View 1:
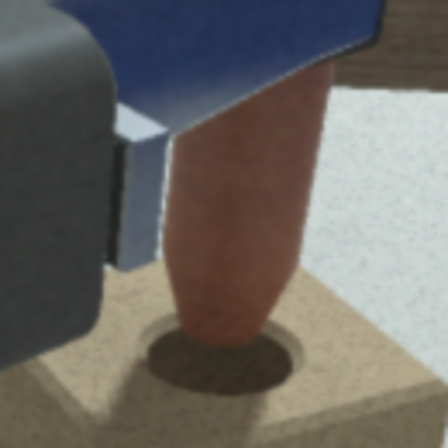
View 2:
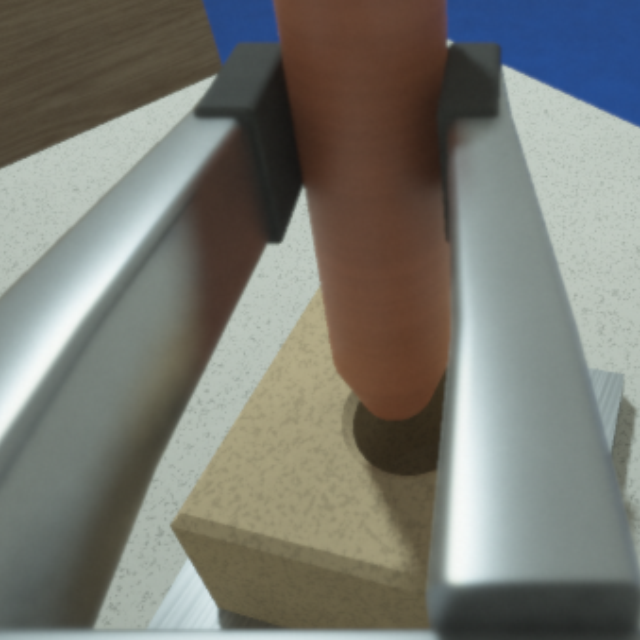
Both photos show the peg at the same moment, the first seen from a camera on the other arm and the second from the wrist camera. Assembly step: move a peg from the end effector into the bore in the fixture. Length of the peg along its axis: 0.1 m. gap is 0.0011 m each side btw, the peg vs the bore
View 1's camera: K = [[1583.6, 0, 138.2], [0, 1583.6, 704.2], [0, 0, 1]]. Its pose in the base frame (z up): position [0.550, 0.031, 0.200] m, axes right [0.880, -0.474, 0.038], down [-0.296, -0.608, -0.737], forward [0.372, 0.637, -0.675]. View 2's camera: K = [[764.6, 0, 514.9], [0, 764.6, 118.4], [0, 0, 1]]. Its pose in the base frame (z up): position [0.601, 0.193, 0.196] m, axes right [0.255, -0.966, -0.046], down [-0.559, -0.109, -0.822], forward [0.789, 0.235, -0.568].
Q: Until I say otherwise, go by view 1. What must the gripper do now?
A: Tilt the peg's upper end 3° left and 3° away from the camera, pivoting on its lower end. Shift the peg 5.0 mm towards the camera. Then guide it straight in.
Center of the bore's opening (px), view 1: (220, 350)
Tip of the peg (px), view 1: (219, 323)
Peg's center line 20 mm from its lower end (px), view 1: (234, 223)
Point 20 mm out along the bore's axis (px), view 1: (228, 246)
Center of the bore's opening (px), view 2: (415, 409)
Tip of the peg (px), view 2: (397, 389)
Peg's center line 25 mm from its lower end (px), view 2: (390, 308)
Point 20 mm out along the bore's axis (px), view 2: (402, 347)
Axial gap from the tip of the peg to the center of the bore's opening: 2.5 mm
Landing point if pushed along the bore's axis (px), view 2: (399, 396)
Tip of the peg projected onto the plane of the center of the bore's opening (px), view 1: (218, 336)
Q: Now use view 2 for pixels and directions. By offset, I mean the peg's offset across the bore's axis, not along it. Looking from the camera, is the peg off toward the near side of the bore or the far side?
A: Far side
